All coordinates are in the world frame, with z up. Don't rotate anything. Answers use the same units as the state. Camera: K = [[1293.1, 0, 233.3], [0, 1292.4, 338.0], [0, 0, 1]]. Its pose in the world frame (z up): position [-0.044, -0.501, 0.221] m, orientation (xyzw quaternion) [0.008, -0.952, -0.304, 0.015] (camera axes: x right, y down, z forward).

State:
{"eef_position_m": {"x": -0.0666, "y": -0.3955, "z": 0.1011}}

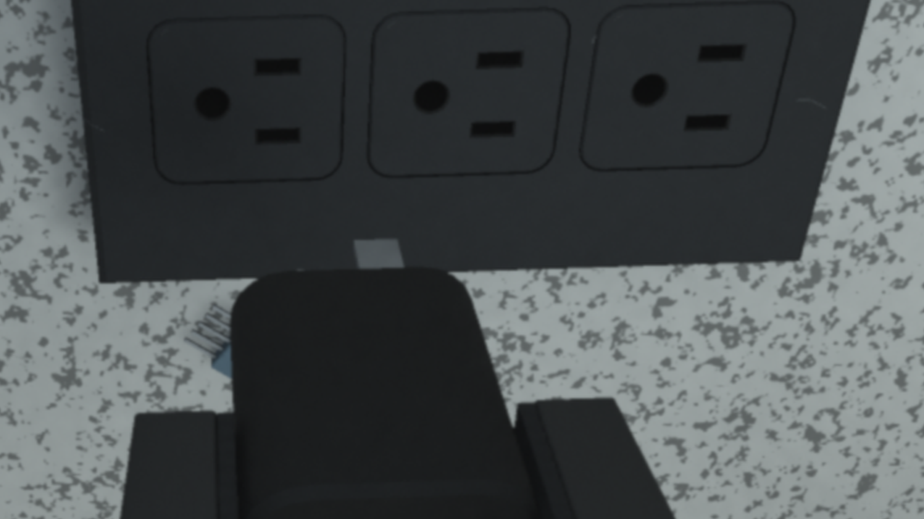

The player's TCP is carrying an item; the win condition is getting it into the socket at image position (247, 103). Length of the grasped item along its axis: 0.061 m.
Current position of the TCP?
{"x": -0.0666, "y": -0.3955, "z": 0.1011}

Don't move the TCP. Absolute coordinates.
{"x": -0.0666, "y": -0.3955, "z": 0.1011}
